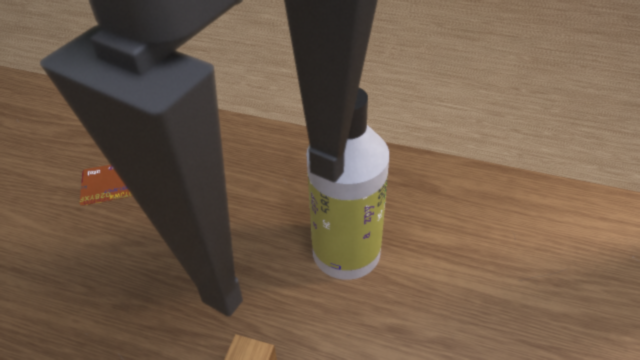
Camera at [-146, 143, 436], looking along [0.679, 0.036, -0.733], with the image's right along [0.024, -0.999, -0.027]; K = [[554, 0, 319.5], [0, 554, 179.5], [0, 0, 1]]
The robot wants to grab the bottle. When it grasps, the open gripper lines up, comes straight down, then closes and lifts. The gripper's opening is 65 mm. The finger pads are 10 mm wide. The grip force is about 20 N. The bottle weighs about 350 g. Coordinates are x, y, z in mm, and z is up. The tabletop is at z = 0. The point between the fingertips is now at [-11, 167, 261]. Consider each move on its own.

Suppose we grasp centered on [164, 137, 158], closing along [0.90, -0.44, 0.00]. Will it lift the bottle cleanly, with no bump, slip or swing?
Yes

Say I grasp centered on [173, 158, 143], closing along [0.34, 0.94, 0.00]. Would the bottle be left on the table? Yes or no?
Yes

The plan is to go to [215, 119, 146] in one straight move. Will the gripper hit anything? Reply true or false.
true

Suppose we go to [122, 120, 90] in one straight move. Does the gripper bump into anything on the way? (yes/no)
yes

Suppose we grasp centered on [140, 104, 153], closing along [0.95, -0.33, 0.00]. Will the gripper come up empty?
Yes.

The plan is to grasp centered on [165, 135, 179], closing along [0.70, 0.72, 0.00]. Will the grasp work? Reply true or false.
true

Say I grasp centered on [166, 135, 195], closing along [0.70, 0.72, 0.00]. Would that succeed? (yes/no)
no
